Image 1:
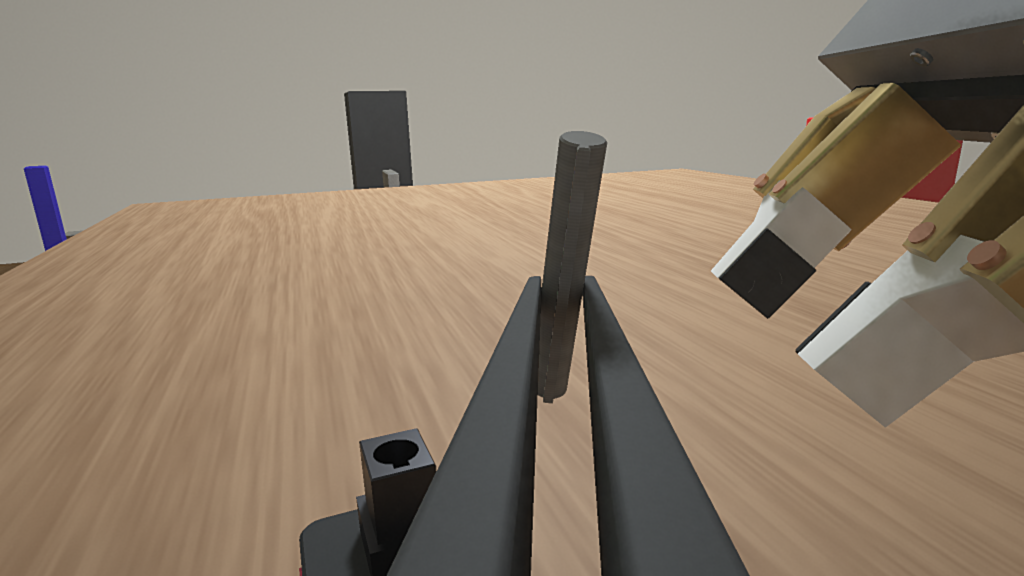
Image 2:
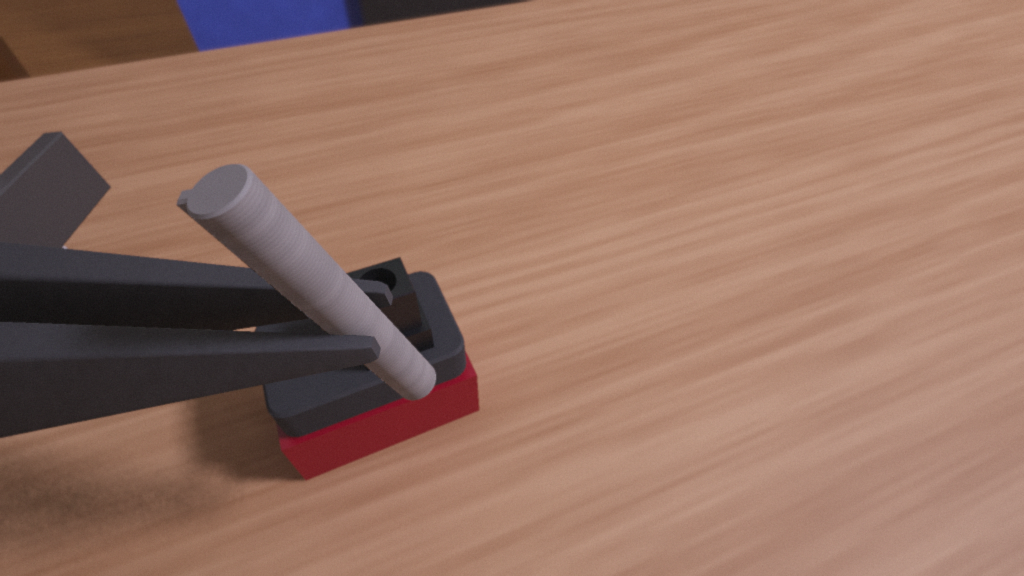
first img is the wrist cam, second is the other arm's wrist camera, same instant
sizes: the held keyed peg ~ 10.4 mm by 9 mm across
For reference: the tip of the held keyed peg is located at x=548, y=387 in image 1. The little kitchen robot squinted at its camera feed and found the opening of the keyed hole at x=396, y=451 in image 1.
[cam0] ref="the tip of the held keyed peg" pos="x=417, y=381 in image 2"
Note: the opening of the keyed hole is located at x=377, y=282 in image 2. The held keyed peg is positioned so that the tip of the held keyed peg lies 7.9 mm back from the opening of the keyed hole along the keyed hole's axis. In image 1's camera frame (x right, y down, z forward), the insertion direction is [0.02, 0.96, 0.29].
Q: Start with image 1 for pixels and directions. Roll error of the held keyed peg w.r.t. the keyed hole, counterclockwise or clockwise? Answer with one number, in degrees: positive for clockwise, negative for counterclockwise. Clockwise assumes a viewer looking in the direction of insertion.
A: +26.7

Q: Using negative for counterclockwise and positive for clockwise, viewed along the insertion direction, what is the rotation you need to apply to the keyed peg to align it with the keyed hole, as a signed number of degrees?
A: -26.7°

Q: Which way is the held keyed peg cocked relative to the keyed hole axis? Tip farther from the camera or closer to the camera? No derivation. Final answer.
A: Farther

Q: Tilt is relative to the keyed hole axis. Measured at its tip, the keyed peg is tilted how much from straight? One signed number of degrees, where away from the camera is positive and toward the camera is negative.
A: +16.2°

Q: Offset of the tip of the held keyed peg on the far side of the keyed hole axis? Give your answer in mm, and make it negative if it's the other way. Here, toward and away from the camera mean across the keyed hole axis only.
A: +11.3

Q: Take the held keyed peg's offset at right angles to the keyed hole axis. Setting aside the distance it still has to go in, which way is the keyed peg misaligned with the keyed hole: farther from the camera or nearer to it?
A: Farther
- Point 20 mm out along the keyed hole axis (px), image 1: x=388, y=369
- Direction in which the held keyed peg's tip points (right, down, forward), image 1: [-0.07, 0.84, 0.54]
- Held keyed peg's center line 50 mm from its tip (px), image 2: x=277, y=246
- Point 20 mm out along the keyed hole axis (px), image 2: x=362, y=229
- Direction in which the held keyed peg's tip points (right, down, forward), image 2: [0.24, 0.52, 0.82]
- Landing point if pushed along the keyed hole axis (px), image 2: x=421, y=398
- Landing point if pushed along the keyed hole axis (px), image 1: x=548, y=416

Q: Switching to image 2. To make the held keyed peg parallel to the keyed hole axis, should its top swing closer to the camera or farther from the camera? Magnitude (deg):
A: Farther, 0.5°

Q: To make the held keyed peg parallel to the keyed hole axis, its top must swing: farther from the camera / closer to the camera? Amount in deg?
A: Farther, 0.5°
